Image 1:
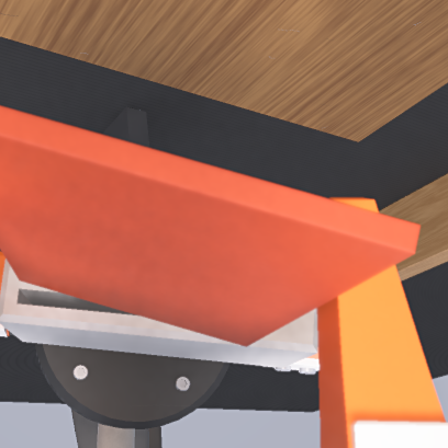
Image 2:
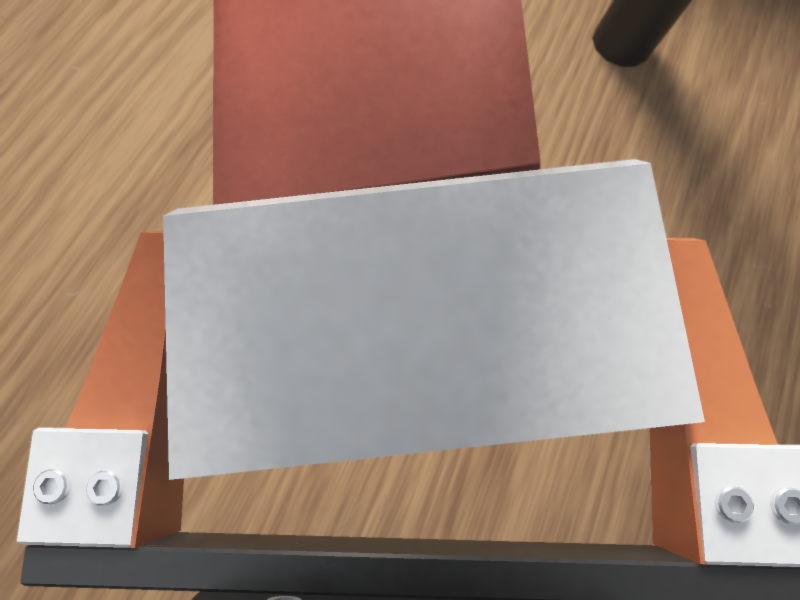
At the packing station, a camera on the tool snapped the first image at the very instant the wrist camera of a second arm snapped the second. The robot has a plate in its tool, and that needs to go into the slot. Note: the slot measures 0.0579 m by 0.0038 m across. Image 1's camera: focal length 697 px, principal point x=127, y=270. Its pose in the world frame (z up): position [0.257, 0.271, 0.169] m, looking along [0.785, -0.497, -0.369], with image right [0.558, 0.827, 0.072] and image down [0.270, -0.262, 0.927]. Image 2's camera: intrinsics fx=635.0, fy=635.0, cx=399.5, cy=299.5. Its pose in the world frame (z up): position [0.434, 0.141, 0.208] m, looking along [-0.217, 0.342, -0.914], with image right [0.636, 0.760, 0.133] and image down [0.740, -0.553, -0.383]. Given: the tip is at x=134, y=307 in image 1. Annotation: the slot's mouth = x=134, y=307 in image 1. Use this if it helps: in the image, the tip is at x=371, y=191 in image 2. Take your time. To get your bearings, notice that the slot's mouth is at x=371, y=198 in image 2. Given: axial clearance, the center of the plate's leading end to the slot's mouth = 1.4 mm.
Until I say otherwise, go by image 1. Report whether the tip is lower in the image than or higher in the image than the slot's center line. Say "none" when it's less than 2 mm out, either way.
none
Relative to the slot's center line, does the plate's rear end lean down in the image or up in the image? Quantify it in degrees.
0°
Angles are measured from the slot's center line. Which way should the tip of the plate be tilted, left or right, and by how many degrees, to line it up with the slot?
Right, 2 degrees
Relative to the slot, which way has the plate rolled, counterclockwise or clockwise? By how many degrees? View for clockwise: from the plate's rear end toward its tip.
10° clockwise
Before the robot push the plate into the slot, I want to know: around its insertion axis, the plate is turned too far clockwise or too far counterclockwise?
Too far clockwise
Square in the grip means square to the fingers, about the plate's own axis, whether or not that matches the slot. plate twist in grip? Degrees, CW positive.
+15°
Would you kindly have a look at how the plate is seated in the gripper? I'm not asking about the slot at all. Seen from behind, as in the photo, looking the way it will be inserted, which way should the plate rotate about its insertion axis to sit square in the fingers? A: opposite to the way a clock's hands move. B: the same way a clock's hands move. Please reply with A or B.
A
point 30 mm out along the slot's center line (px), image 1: x=133, y=282
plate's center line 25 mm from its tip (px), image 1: x=138, y=287
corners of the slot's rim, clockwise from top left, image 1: x=18, y=288, x=252, y=311, x=251, y=326, x=16, y=303
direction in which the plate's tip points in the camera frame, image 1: [-0.03, 0.22, 0.98]
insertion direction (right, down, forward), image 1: [0.01, 0.22, 0.97]
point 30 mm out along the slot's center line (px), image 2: x=356, y=45
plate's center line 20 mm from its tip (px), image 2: x=365, y=86
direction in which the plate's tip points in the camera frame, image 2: [0.06, 0.97, -0.22]
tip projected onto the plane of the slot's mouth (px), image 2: x=371, y=198
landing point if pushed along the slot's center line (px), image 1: x=134, y=308
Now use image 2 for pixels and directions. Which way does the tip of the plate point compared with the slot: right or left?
Left
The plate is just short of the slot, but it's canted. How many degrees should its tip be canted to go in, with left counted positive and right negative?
-2°
